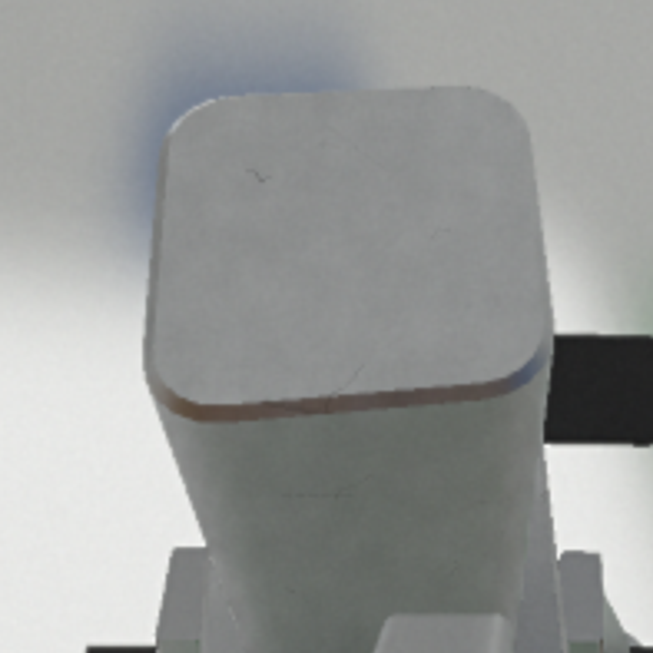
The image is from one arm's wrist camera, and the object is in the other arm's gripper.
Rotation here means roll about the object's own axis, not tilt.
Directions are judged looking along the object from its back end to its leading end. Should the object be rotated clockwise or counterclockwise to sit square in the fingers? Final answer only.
counterclockwise
